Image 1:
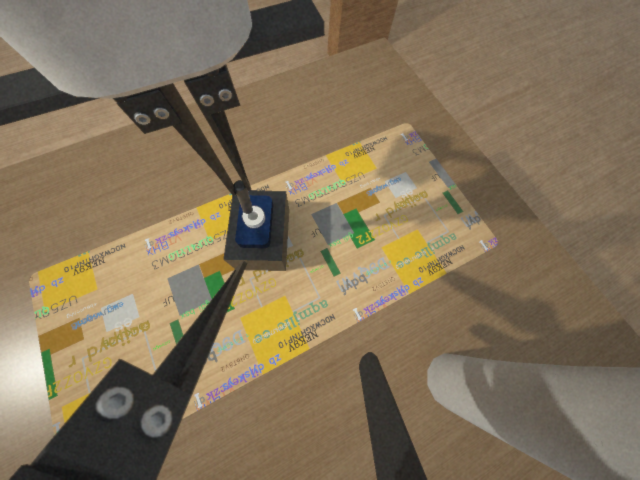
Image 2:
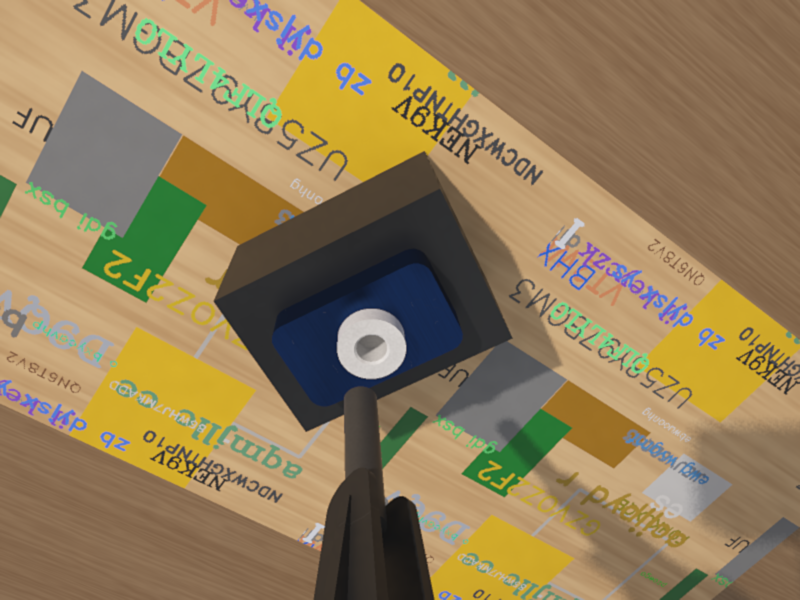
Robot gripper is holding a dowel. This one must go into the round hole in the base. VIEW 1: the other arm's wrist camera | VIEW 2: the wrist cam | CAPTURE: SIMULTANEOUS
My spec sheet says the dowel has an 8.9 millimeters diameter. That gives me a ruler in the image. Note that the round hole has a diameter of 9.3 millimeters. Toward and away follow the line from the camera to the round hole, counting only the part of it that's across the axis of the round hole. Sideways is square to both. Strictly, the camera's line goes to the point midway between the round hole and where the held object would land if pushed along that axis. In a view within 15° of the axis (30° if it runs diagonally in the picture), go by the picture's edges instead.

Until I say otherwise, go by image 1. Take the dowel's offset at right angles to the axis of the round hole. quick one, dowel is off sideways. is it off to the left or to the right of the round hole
to the left

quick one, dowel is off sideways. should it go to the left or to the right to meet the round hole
to the right

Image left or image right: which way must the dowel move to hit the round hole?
Image right

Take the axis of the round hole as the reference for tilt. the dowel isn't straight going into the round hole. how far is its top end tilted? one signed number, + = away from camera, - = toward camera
-3.6°

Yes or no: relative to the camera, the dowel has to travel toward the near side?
No

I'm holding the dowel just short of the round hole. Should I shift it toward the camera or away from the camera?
I should shift it away from the camera.

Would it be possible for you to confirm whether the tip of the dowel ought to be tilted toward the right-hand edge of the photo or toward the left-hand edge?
It ought to be tilted toward the right-hand edge.

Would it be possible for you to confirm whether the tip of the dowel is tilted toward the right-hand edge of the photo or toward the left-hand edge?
It is tilted toward the left-hand edge.
